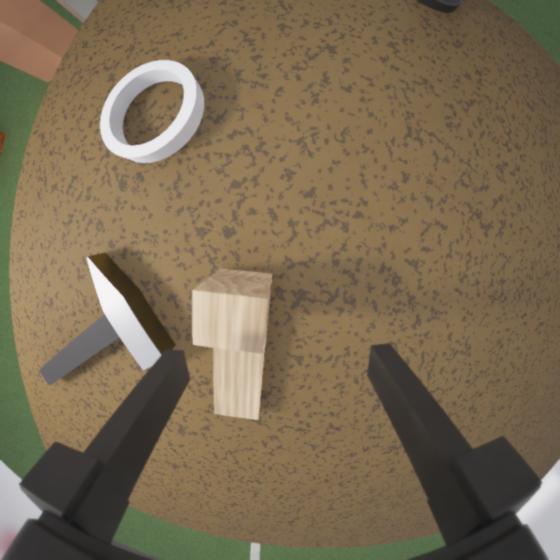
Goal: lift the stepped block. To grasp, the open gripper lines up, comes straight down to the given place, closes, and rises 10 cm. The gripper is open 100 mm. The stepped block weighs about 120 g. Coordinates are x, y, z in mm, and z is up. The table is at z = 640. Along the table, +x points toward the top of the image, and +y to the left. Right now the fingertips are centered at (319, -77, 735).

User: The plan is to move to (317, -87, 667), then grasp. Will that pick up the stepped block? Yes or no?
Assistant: No

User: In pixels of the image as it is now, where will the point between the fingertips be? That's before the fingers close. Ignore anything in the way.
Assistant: (291, 322)
